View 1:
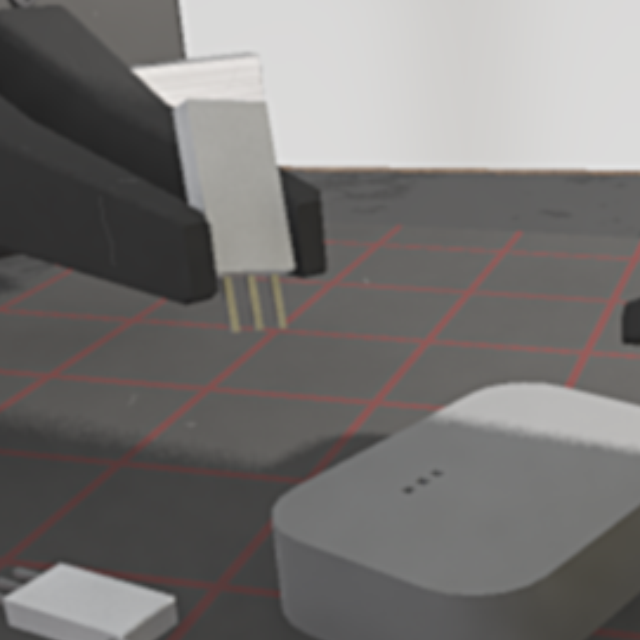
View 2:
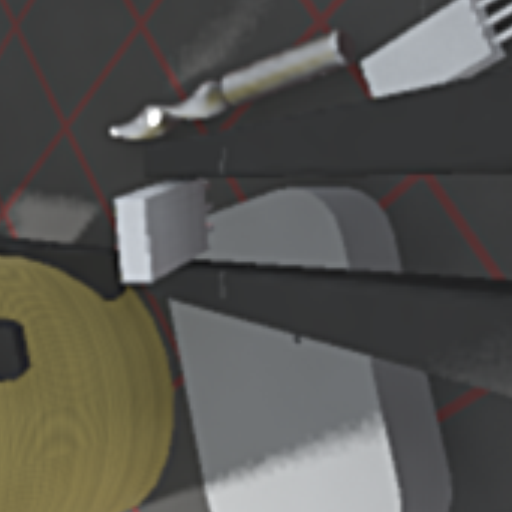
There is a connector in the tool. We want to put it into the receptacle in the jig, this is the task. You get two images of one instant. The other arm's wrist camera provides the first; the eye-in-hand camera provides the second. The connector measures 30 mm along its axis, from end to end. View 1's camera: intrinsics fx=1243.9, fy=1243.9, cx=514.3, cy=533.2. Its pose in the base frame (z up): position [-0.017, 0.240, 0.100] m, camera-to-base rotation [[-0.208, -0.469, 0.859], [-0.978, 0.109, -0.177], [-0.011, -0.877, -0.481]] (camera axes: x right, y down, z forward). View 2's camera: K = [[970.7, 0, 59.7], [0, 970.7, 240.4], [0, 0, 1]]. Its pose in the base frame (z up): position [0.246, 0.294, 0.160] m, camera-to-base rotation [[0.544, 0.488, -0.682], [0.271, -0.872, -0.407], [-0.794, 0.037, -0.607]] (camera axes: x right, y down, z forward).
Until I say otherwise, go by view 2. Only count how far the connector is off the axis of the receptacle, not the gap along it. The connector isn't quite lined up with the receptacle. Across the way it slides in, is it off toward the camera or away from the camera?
toward
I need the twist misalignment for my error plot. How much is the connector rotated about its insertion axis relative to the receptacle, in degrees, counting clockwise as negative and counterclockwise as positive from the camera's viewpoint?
-16°
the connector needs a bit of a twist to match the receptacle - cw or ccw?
ccw
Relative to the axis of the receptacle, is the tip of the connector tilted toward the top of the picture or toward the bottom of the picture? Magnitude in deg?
up, 11 degrees
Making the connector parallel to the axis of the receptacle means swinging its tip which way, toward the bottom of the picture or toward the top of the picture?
down
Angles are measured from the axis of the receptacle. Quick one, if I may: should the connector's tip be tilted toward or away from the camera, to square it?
Toward
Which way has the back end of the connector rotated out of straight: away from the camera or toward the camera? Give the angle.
Toward the camera, 22°
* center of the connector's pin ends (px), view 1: (258, 330)
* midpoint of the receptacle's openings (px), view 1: (423, 481)
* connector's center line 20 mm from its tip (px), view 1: (233, 181)
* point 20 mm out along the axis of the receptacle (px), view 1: (416, 357)
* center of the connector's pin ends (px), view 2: (209, 206)
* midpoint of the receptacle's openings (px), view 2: (292, 321)
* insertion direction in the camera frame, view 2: [0.79, -0.04, 0.61]
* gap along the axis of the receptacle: 27.8 mm
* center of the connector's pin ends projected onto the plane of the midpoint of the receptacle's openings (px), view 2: (317, 203)
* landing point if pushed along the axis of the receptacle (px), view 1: (279, 511)
